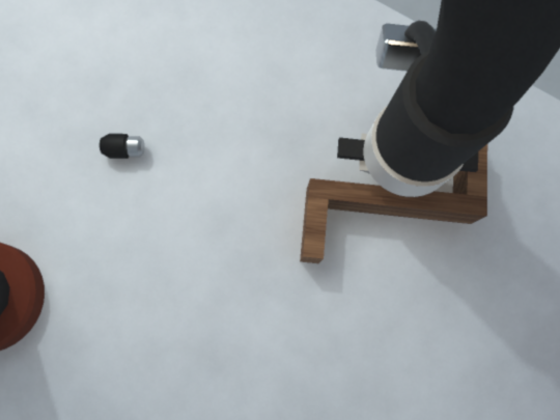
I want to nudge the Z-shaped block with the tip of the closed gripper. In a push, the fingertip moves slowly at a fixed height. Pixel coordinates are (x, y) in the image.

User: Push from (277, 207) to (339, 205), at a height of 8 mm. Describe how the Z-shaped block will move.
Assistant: It slides along with almost no turn.
